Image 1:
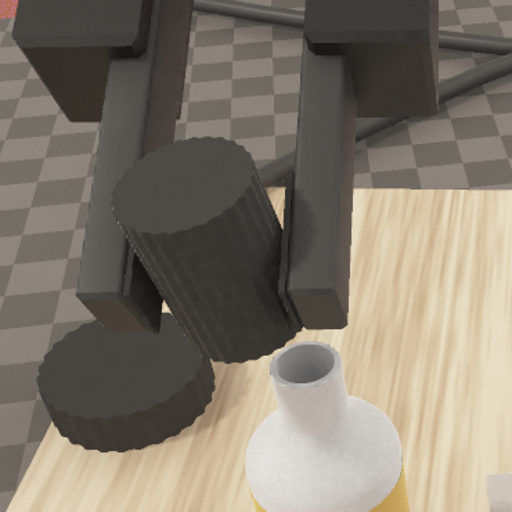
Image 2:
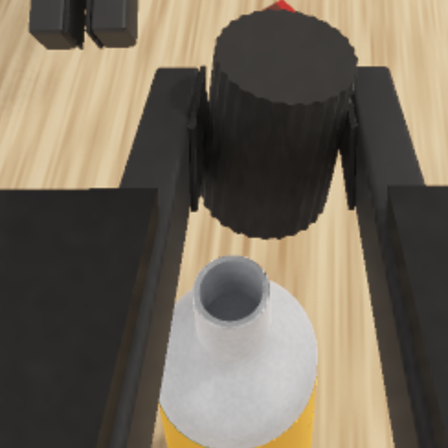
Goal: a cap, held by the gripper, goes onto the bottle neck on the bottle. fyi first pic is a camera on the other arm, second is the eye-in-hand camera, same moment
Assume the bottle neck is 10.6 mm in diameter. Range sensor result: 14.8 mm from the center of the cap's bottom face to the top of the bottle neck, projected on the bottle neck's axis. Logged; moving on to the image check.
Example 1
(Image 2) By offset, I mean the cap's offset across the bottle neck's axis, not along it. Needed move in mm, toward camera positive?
6.3 mm
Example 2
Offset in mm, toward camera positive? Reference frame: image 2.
-6.3 mm
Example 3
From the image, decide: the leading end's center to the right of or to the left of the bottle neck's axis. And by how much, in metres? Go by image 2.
Right, 0.0048 m
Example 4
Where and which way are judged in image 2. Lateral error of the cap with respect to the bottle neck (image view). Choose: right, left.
Right
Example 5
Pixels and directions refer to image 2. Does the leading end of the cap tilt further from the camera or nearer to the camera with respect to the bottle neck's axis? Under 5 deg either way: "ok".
Nearer
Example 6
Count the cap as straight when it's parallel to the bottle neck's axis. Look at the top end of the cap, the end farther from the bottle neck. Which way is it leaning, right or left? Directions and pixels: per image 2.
Right
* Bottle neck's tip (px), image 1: [305, 363]
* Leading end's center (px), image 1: [248, 314]
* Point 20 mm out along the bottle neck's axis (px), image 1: [282, 252]
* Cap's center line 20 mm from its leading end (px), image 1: [191, 200]
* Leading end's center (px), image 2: [263, 186]
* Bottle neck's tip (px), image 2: [231, 290]
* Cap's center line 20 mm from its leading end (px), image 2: [284, 70]
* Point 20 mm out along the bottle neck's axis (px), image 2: [226, 208]
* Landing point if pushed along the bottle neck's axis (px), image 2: [264, 245]
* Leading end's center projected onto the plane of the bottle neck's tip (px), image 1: [268, 394]
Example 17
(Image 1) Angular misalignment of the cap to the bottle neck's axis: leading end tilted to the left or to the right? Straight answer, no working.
Right
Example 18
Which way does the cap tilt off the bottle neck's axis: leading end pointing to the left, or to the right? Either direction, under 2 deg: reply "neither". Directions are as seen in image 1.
Right
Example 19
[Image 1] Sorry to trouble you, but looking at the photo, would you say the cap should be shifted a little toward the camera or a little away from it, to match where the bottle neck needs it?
away
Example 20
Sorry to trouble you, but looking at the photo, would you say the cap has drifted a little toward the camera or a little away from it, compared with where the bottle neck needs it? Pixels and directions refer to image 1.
toward
